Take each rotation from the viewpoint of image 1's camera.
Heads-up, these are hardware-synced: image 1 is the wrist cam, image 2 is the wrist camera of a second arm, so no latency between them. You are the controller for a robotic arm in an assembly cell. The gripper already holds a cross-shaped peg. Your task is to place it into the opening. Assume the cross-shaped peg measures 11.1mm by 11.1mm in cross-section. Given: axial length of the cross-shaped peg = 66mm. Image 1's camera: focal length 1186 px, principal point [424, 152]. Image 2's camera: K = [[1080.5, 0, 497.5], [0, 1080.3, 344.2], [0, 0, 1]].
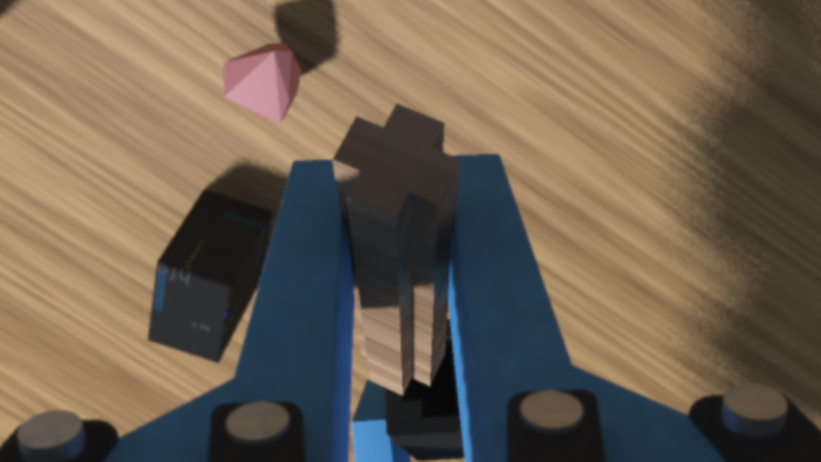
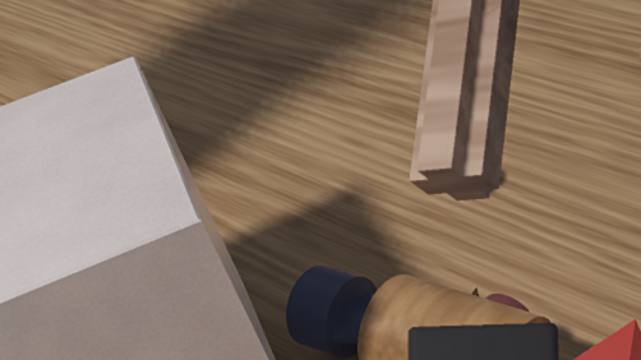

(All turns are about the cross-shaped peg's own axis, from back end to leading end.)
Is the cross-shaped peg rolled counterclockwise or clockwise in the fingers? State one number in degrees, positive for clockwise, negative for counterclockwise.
27
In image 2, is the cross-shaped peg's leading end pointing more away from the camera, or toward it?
toward
